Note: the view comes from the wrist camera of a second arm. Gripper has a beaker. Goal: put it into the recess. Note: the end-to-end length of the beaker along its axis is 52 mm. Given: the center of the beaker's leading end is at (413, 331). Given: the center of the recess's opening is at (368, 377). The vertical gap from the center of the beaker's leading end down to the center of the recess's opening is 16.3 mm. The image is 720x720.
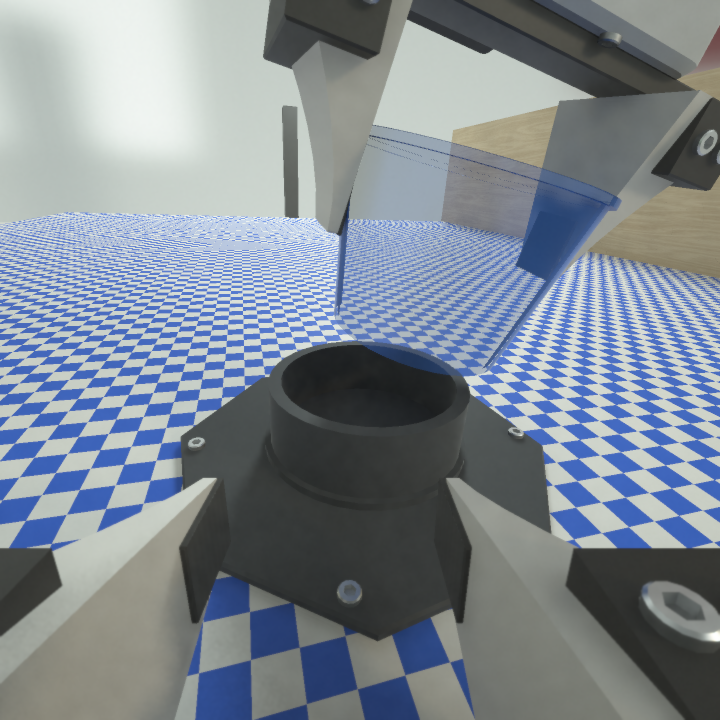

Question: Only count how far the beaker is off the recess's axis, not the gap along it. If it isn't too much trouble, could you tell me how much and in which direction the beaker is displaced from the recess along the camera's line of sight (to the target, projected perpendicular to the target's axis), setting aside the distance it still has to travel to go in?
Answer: 4.9 mm away from the camera

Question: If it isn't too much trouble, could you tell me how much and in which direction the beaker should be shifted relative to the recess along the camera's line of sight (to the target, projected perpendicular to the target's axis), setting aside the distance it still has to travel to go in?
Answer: 4.9 mm toward the camera

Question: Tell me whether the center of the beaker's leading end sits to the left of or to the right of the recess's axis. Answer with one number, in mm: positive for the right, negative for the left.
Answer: 13.7

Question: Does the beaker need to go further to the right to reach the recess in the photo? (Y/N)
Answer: N

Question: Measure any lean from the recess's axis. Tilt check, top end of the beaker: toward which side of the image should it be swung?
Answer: Left
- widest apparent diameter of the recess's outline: 176 px
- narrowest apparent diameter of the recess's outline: 81 px
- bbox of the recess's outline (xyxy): [281, 344, 456, 427]
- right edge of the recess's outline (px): (456, 386)
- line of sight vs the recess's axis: 63°
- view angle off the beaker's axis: 70°
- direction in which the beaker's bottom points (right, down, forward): [-0.25, 0.86, 0.44]
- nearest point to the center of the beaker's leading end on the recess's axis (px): (371, 333)
